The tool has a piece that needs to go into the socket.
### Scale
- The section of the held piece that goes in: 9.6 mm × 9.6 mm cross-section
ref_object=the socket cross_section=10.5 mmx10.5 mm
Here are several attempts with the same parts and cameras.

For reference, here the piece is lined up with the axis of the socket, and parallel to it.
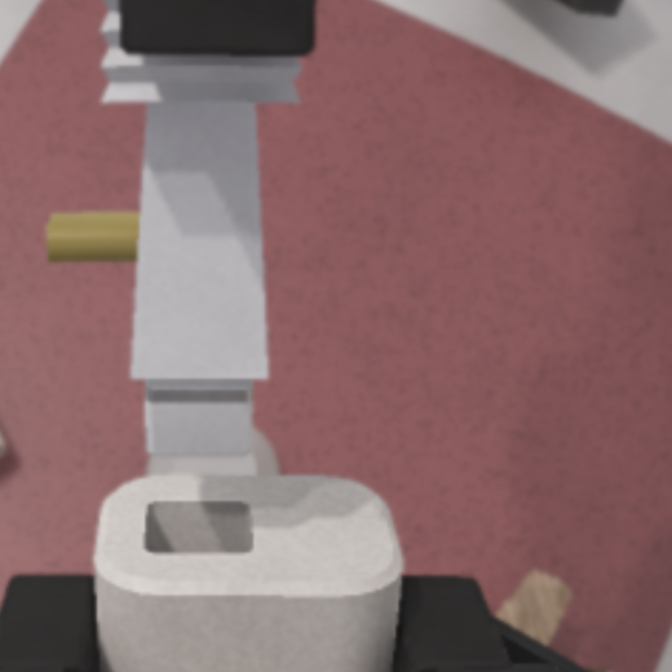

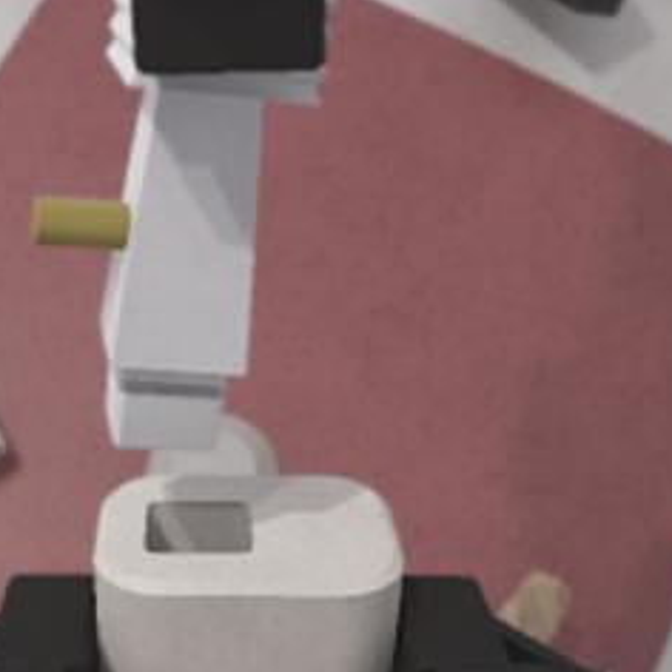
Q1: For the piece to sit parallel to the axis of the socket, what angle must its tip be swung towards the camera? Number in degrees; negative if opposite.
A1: -1.1

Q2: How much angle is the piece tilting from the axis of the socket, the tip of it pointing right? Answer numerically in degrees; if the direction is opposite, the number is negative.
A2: -6.9

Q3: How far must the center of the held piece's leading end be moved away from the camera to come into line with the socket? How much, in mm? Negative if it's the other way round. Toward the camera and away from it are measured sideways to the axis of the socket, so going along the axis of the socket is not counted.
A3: 0

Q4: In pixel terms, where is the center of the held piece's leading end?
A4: [159, 429]

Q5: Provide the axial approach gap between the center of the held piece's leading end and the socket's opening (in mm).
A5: 10 mm

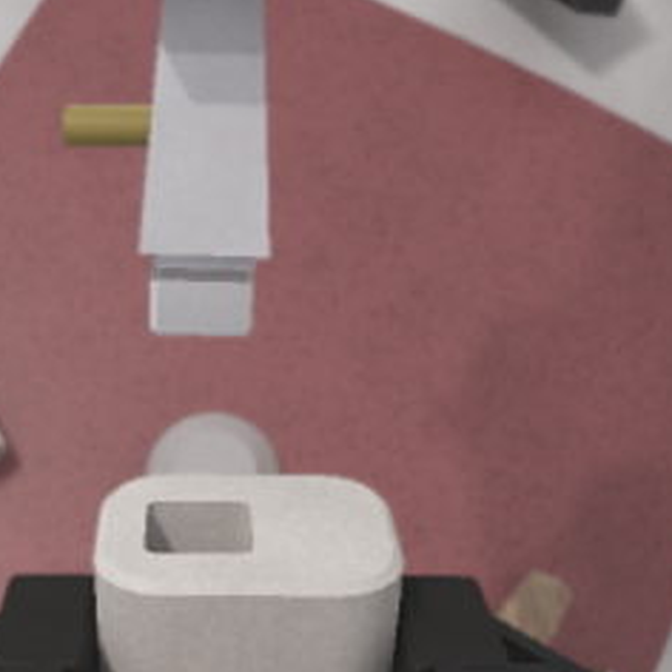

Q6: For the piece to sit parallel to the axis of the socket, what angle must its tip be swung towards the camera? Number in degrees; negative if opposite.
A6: -1.9

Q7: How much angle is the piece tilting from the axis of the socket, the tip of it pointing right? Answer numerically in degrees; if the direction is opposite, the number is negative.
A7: -1.5

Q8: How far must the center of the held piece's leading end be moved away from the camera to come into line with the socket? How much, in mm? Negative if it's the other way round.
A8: -10

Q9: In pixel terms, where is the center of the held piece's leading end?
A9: [200, 320]

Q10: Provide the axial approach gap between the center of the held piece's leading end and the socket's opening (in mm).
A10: 18 mm

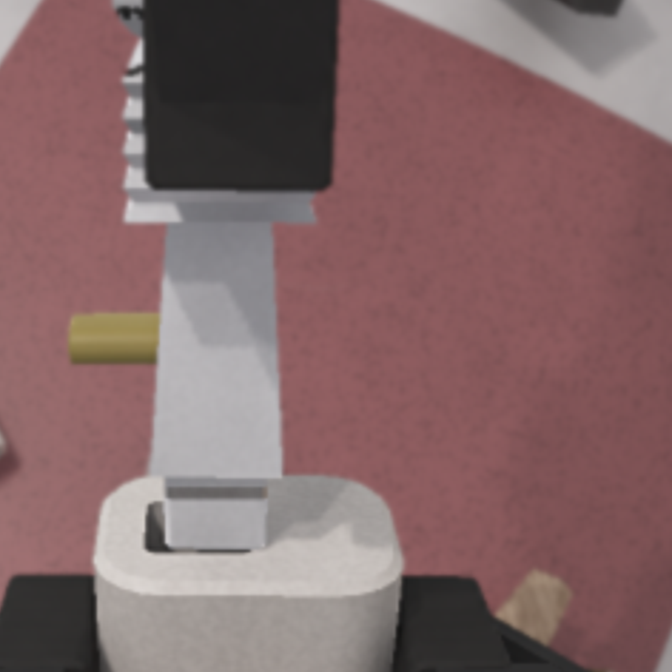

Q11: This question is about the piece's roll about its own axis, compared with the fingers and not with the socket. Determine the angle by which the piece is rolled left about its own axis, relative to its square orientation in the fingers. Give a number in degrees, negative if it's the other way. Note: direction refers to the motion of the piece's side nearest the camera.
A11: 0.0

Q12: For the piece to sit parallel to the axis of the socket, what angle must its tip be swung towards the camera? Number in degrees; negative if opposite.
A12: 0.0

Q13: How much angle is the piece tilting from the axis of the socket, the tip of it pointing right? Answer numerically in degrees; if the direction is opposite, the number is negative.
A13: 0.0

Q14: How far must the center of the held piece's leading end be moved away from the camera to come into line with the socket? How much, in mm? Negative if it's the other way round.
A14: 0

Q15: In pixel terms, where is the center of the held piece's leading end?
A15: [214, 525]

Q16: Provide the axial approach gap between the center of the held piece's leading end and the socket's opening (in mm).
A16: 0 mm

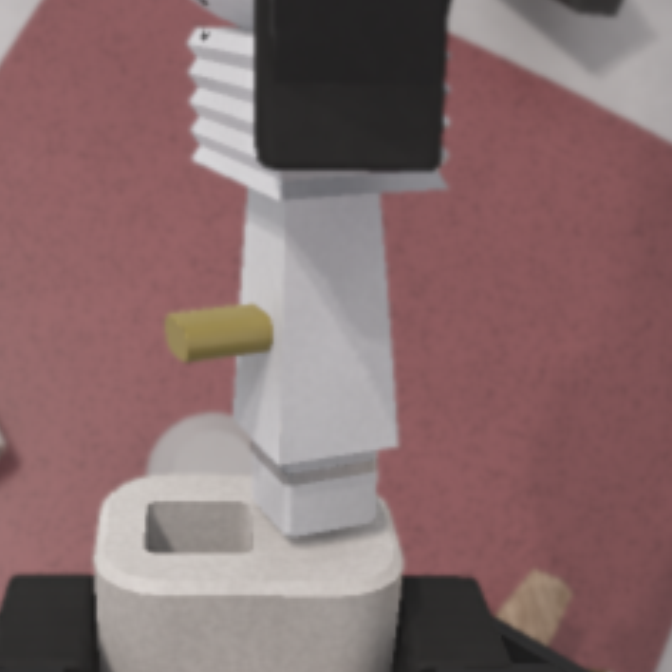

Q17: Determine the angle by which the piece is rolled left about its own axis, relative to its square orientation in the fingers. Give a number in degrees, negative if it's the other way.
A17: -18.2

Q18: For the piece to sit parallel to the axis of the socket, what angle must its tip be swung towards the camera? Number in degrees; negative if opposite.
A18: -2.4

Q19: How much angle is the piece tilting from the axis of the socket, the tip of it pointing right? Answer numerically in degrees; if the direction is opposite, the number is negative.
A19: +2.5

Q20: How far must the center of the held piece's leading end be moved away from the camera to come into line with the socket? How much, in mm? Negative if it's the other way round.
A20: -1

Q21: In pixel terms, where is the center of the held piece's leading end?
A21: [313, 510]

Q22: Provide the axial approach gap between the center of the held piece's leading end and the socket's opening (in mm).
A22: 1 mm

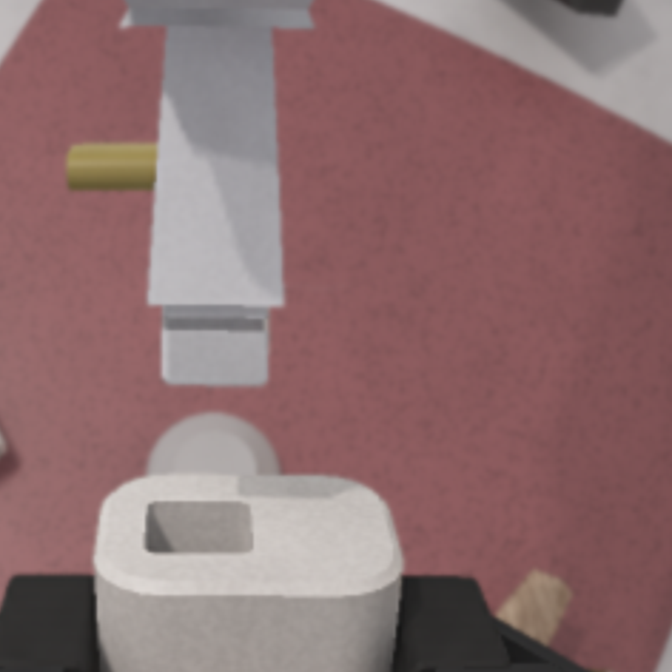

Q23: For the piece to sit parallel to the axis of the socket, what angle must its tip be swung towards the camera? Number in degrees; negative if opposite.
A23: 0.0

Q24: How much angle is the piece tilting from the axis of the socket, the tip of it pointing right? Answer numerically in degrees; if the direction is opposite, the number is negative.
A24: 0.0

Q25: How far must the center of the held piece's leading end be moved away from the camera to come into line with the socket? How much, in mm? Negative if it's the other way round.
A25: -4

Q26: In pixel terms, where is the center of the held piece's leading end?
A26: [216, 367]

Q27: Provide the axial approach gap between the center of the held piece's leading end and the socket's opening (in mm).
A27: 15 mm
